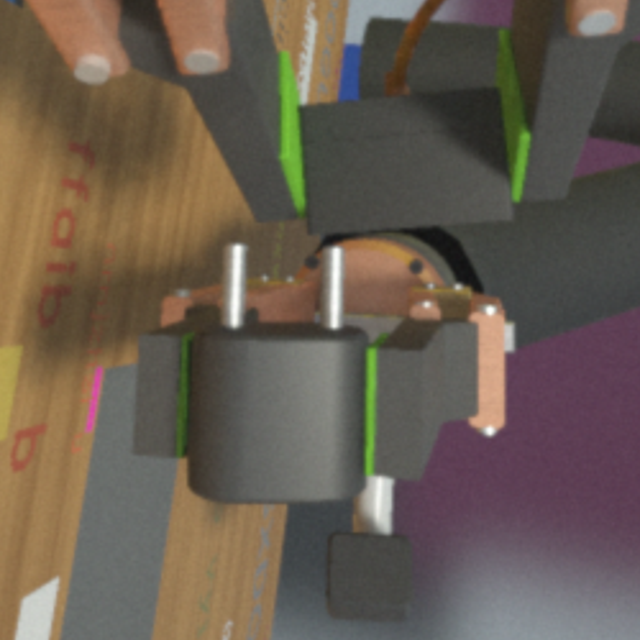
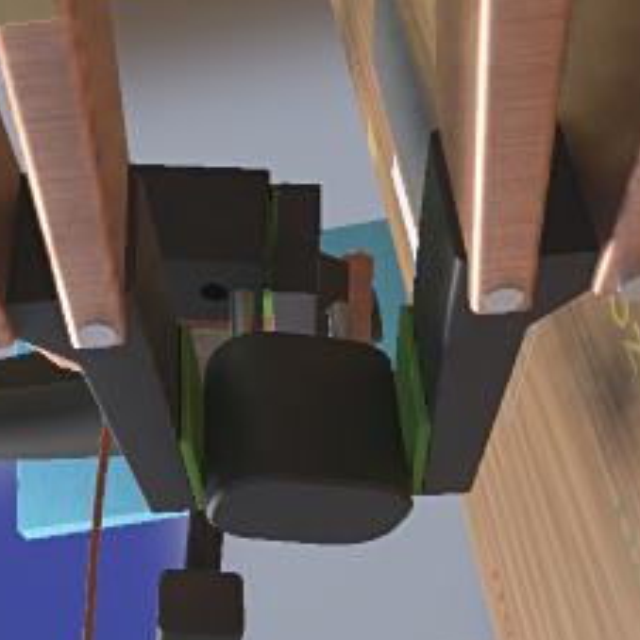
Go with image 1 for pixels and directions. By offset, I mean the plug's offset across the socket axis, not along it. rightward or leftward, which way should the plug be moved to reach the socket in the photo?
rightward

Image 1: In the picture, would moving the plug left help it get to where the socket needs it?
No

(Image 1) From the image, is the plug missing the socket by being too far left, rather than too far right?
Yes

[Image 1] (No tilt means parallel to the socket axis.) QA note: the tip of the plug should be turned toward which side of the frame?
Left

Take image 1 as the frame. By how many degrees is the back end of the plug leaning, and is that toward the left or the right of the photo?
6°, toward the left.

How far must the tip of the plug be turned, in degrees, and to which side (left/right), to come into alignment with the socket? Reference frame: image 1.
6 degrees, left

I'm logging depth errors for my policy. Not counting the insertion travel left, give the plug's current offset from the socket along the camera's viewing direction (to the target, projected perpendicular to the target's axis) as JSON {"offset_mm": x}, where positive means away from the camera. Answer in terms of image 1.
{"offset_mm": 1.9}
